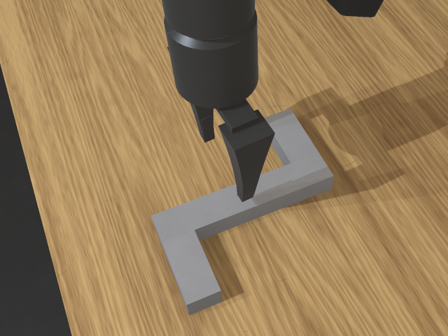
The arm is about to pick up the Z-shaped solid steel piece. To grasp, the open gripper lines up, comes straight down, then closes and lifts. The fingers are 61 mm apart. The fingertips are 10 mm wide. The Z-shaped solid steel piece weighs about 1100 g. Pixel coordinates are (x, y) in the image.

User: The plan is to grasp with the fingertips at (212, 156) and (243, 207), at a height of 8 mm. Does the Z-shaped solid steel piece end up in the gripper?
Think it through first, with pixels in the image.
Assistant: Way in: a finger hits the Z-shaped solid steel piece at (238, 202).
Answer: No
